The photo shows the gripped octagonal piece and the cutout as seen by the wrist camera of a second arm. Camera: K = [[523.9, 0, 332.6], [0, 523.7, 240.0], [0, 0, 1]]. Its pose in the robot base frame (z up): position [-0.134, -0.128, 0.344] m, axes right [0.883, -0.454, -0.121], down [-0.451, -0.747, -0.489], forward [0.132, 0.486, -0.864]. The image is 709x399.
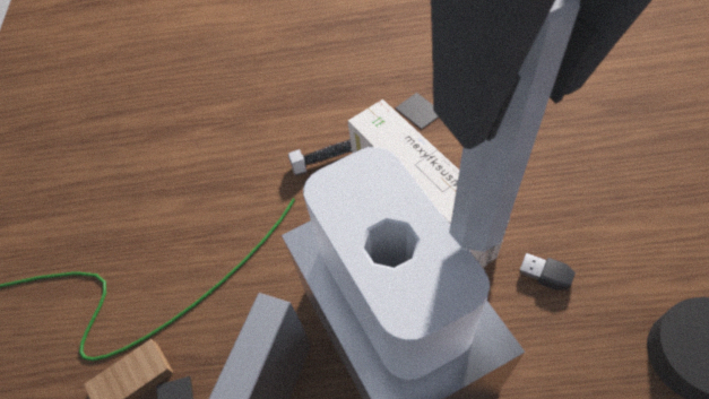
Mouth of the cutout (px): (390, 242)
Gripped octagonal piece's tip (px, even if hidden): (475, 230)
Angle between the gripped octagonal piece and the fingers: 10 degrees
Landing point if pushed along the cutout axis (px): (473, 239)
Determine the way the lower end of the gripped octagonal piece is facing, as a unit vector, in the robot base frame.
[-0.04, -0.03, -1.00]
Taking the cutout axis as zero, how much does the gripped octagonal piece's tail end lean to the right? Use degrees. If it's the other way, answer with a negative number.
1
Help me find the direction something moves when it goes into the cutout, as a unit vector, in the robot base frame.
[0.00, 0.00, -1.00]
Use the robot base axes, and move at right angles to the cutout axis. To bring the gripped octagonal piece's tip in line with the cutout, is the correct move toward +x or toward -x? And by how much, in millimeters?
-x, 27.4 mm
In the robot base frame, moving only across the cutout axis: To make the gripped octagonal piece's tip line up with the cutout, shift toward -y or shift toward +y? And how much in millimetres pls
+y, 14.7 mm
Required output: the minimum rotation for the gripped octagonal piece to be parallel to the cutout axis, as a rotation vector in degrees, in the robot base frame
[2, -3, 0]
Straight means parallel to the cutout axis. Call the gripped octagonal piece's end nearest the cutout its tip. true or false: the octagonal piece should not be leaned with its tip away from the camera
false
